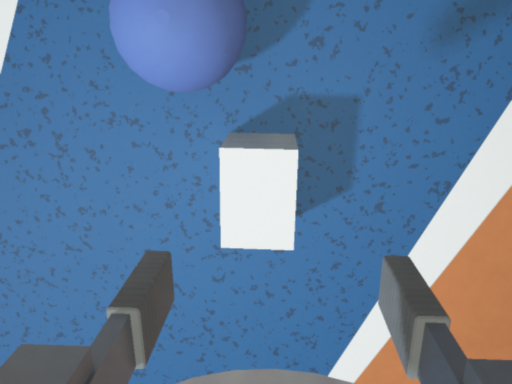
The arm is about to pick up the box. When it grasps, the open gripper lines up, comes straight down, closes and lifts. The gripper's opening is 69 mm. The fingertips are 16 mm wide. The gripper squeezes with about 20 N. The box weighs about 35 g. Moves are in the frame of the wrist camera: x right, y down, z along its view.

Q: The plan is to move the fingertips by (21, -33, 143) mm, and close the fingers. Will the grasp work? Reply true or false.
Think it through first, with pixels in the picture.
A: Open fingertips: (245, 185) and (346, 186)
Their height above the table: 9 mm
Way in: a finger hits the box at (238, 191).
Answer: false

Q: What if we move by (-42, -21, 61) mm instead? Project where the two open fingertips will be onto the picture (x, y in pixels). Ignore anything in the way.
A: (113, 208) and (253, 210)

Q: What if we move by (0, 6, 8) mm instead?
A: (178, 287) and (374, 292)
